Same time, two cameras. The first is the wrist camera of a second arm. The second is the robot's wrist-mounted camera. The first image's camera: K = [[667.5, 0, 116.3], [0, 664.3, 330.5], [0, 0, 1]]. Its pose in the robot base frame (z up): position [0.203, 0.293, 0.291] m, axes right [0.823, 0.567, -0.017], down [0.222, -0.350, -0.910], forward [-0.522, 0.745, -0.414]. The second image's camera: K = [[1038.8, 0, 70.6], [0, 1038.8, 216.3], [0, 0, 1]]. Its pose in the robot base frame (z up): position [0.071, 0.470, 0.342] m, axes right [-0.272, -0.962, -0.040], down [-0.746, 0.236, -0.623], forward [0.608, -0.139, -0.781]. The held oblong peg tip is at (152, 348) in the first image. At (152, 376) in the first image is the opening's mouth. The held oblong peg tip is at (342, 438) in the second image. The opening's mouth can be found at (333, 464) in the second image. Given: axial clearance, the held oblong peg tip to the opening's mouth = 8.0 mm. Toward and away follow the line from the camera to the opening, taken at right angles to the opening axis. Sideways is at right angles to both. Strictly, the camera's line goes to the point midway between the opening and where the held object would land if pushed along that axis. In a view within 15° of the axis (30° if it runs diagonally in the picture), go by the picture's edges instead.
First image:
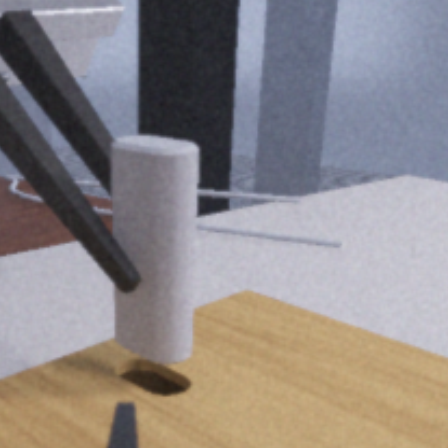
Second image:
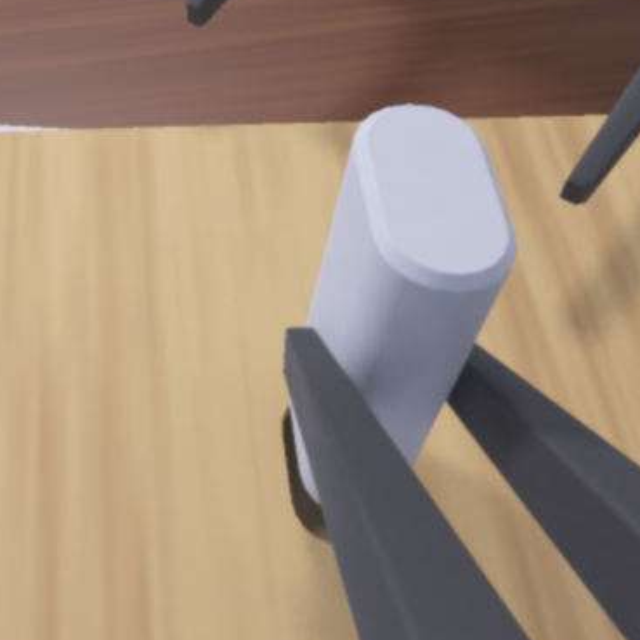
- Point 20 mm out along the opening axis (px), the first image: (152, 305)
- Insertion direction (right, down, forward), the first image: [0.02, 0.91, 0.41]
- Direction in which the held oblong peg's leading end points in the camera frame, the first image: [0.02, 0.91, 0.42]
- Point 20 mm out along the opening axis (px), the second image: (359, 393)
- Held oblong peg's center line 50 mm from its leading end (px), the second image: (430, 195)
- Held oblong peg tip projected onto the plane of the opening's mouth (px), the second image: (333, 465)
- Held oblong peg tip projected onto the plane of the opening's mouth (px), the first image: (152, 375)
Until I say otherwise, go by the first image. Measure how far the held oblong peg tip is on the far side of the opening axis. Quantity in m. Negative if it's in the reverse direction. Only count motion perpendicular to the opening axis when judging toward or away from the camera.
0.0001
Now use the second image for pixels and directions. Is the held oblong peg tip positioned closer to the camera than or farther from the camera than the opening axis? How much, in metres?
Closer, 0.0001 m
